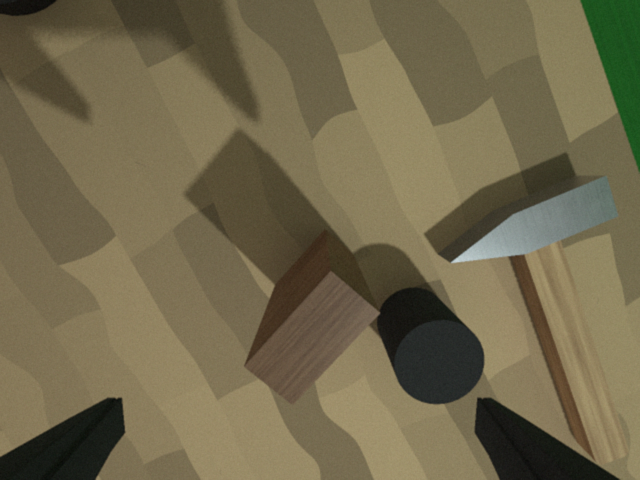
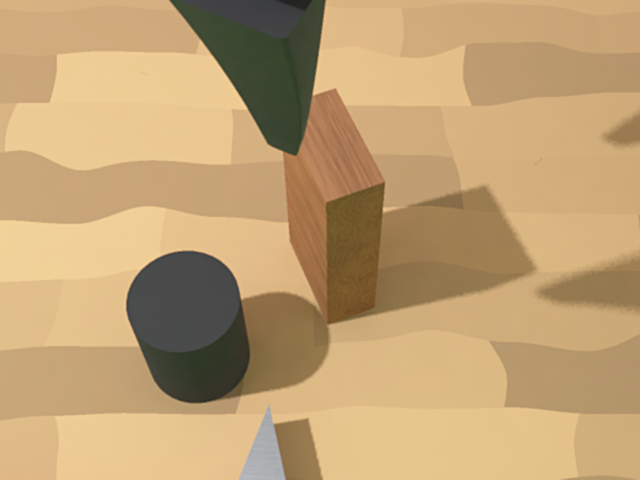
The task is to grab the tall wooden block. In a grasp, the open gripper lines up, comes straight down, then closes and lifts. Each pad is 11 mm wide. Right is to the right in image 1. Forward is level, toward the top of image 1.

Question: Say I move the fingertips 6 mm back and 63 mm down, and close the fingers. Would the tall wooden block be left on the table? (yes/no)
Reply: no

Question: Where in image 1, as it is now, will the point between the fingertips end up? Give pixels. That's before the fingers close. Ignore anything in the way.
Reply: (307, 336)

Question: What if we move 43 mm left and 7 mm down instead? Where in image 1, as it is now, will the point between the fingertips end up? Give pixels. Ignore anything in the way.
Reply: (154, 401)

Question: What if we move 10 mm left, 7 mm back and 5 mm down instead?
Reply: (266, 425)

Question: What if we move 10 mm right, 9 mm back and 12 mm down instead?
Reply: (334, 415)
